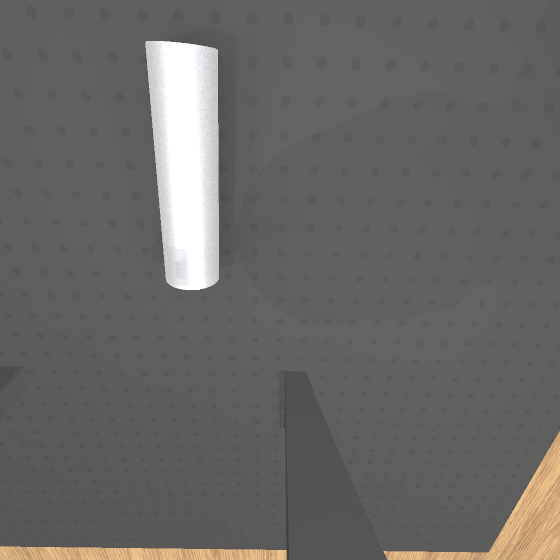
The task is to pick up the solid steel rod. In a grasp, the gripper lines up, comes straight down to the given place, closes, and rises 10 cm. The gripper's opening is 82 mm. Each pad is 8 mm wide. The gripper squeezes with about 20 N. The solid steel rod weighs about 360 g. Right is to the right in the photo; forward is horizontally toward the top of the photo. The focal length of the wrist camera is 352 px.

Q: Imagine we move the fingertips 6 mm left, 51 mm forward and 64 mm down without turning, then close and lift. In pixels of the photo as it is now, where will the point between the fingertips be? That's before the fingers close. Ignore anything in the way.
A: [168, 176]

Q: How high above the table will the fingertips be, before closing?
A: 13 mm

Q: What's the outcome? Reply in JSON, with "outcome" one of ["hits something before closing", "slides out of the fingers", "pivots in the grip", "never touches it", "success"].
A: {"outcome": "success"}
